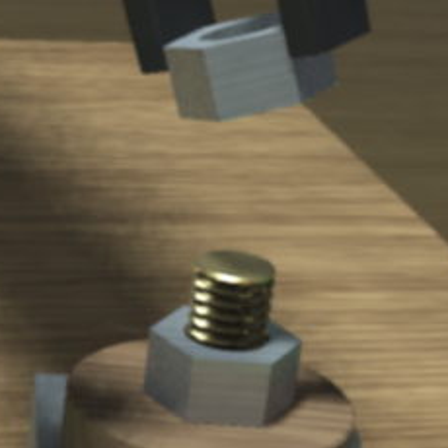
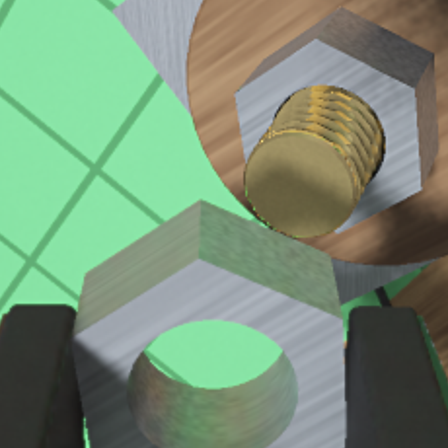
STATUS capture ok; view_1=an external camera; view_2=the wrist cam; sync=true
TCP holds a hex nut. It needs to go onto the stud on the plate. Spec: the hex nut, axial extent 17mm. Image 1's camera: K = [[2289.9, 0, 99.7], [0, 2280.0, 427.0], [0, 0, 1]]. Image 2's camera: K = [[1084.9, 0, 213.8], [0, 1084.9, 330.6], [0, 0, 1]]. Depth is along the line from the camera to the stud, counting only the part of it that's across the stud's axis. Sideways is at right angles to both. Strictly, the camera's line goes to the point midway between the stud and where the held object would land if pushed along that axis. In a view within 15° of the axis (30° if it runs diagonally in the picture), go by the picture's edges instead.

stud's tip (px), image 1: (236, 264)
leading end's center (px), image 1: (258, 101)
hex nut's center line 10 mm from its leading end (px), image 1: (249, 58)
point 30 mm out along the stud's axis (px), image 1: (252, 144)
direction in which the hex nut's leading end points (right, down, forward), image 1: [0.23, 0.93, 0.29]
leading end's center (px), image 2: (212, 323)
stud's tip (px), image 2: (298, 188)
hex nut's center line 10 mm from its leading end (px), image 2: (212, 363)
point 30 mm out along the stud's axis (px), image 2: (237, 283)
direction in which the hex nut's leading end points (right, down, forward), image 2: [0.00, -0.51, 0.86]
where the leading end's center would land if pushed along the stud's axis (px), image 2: (298, 188)
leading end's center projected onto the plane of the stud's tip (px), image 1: (236, 264)
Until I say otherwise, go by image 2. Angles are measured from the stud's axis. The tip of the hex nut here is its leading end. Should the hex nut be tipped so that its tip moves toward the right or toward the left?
Its tip should move toward the right.
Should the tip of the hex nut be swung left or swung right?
It should be swung right.
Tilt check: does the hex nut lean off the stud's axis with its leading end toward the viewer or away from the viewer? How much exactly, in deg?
14 degrees away
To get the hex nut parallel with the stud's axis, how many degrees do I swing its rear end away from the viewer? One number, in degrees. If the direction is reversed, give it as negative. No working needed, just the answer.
14
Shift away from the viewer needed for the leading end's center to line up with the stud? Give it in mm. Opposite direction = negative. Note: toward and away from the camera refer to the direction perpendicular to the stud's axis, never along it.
-0.1
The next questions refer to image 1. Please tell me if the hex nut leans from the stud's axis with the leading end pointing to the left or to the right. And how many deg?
20 degrees right
